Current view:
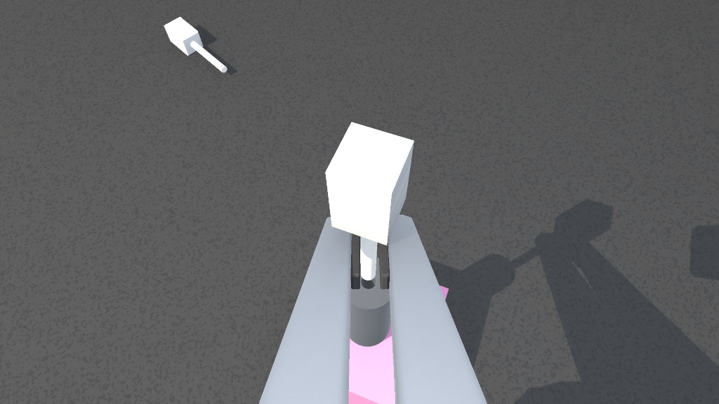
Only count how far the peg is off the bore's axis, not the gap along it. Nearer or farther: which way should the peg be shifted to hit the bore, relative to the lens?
Farther
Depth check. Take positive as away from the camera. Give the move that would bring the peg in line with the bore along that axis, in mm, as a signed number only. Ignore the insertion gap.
+2.2
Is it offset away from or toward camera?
Toward
